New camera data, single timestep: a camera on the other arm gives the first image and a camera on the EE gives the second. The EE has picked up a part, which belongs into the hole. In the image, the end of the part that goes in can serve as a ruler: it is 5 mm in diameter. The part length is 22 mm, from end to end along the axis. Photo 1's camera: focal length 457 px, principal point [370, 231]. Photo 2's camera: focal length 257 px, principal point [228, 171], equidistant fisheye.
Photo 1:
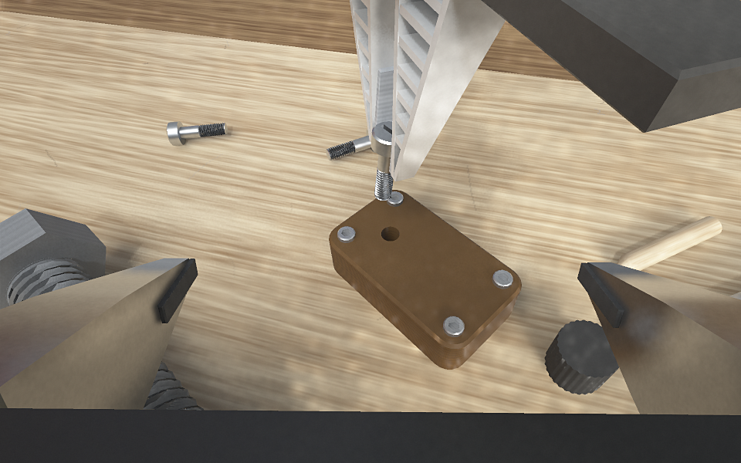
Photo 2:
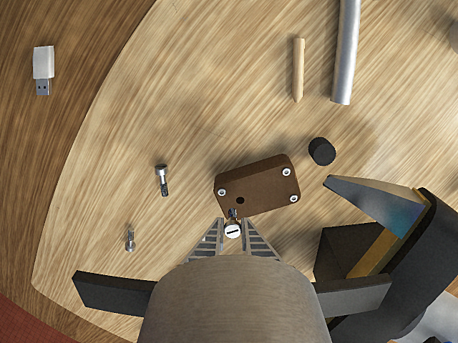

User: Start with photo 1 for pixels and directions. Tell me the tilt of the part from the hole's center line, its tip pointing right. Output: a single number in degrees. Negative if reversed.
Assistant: -6.1
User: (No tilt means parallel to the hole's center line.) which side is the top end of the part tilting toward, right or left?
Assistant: right
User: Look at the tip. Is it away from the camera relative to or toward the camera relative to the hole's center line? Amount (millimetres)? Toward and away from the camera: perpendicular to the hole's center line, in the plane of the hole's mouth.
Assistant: Away, 4.8 mm
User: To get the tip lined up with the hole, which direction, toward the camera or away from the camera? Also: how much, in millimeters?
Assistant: Toward, 4.8 mm
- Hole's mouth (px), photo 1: [390, 233]
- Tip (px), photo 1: [382, 195]
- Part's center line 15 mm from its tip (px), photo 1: [387, 154]
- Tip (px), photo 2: [232, 211]
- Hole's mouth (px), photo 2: [240, 200]
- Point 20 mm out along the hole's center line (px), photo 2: [241, 219]
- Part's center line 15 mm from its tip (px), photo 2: [232, 224]
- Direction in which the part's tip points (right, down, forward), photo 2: [0.00, -0.34, 0.94]
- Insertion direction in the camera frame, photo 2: [0.00, -0.45, 0.89]
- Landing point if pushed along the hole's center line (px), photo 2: [232, 200]
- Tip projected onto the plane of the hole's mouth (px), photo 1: [383, 221]
